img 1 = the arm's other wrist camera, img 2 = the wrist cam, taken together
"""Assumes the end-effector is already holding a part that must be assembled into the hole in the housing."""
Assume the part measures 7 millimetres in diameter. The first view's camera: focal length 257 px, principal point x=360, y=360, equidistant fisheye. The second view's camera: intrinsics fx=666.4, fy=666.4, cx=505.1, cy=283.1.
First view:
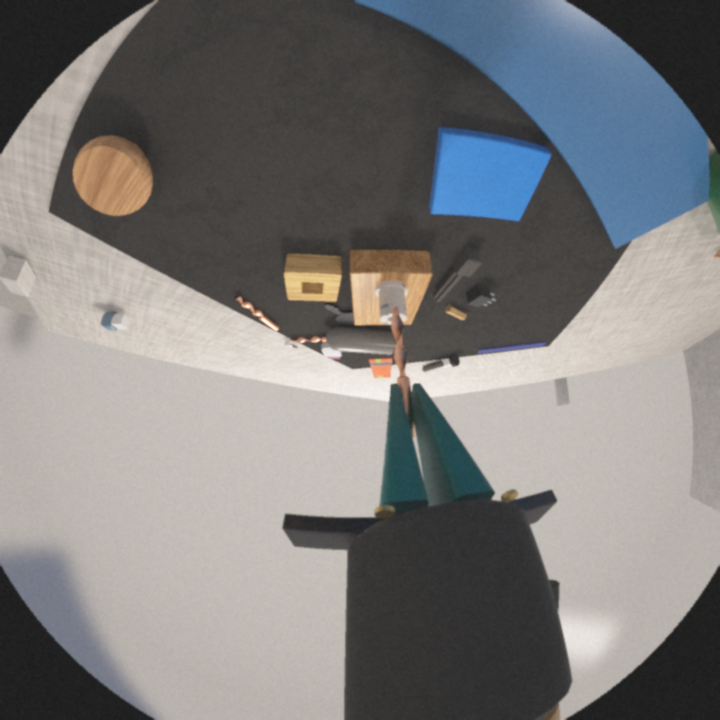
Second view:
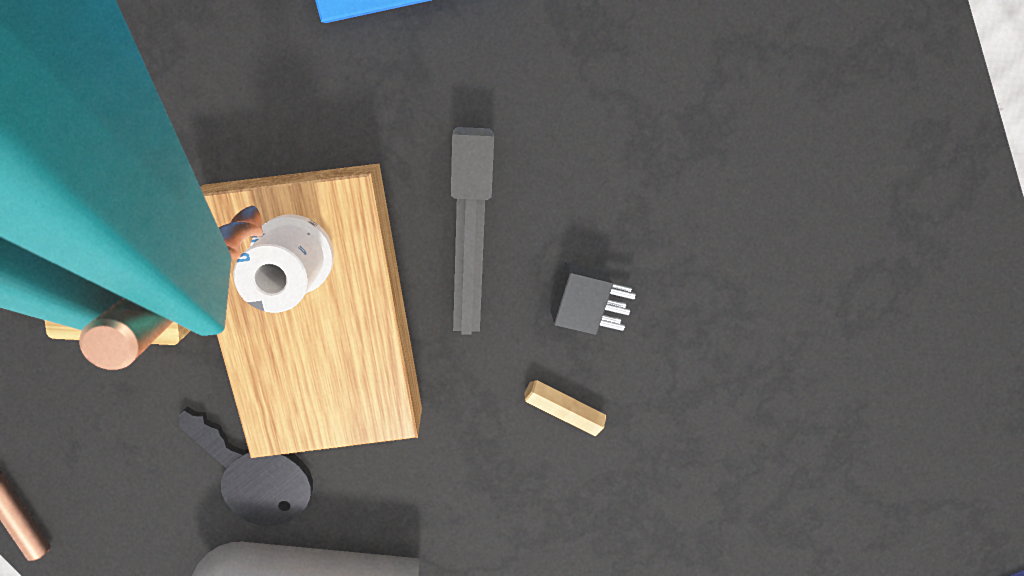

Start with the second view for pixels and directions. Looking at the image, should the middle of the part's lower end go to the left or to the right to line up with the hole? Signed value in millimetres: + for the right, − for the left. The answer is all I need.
1.8
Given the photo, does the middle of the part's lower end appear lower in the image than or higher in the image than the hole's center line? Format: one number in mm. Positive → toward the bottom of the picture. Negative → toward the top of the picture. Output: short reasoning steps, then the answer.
Leading end at x=254, y=220, hole at x=270, y=279
Gap along the axis ≈ 0.2 mm
Pushed straight in, it lands at x=254, y=220
Its miss has a component of 59.5 px toward the top of the picture
Scale that way ≈ 4.26 px/mm
Offset = 59.5 / 4.26 = 14.0 mm
Answer: -14.0
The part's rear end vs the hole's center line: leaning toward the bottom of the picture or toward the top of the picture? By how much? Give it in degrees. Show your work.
Leading end at x=254, y=220
50 mm back along its center line: x=168, y=294
If it were straight, that would be at x=153, y=295
The difference has a component of 1.6 px toward the top of the picture
At about 6.24 px/mm, that's 1.6 / 6.24 = 0.3 mm
Its rear end leans asin(0.3 / 50) = 0° that way
Answer: 0°
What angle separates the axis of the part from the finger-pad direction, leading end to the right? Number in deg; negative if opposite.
-3
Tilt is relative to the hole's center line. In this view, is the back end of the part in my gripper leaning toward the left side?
No
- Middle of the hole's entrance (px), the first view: x=393, y=319
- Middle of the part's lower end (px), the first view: x=395, y=309
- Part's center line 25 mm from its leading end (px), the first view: x=400, y=352
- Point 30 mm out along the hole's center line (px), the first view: x=396, y=367
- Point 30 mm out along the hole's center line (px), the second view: x=224, y=329
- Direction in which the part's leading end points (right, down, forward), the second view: [-0.09, -0.31, 0.94]
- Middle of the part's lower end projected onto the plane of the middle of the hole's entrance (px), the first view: x=395, y=308
